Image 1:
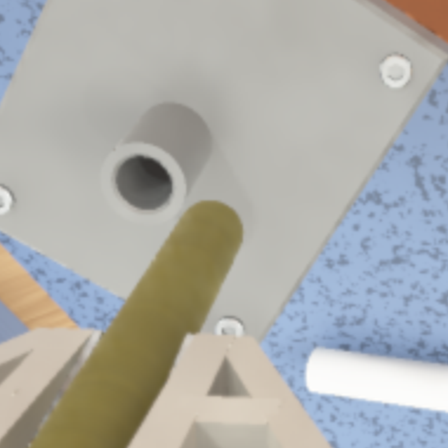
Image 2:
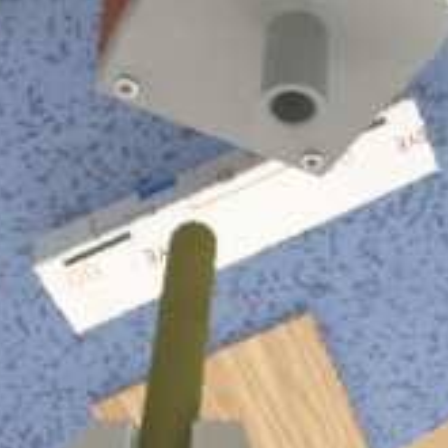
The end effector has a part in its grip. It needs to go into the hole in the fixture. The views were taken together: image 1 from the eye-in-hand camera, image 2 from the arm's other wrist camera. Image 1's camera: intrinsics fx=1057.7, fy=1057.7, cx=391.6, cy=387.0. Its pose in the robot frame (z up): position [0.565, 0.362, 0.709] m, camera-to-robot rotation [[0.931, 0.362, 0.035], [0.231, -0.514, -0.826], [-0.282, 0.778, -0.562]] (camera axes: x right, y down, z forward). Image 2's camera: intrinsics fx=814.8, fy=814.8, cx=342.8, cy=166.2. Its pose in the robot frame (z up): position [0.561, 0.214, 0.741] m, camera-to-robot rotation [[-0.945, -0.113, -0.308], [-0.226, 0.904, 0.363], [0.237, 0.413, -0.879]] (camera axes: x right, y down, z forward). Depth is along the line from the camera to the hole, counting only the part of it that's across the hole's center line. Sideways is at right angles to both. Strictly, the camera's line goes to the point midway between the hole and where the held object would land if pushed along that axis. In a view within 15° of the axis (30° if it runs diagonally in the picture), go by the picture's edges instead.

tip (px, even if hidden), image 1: [217, 222]
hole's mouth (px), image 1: [143, 184]
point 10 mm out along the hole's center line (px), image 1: [123, 213]
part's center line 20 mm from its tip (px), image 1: [176, 293]
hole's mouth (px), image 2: [292, 109]
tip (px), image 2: [195, 225]
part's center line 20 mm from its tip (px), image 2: [179, 349]
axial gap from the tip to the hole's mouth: 20.4 mm
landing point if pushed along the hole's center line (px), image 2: [210, 125]
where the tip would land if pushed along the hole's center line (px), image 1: [246, 162]
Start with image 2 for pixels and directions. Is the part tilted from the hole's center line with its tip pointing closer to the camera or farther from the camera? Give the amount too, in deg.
2° closer
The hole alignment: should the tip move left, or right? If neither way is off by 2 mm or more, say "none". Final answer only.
right
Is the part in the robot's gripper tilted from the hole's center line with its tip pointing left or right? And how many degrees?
1° left
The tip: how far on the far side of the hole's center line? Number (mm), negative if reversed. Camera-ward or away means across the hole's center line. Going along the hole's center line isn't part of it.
5.7
